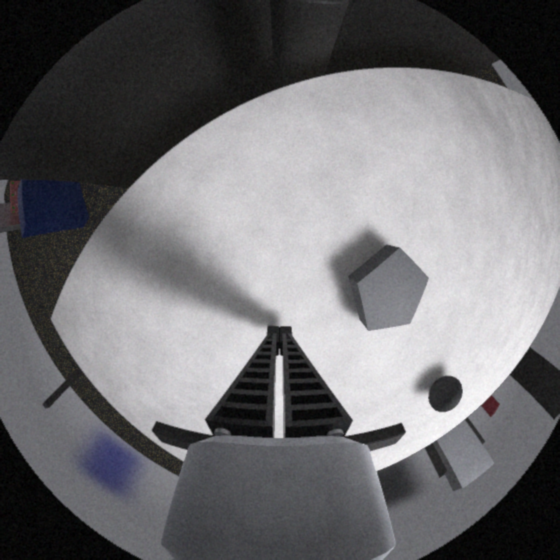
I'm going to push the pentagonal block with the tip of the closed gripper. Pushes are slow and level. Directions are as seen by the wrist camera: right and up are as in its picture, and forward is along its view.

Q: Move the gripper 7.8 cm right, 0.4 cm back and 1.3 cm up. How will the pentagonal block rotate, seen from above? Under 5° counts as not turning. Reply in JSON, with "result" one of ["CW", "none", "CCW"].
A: {"result": "CCW"}
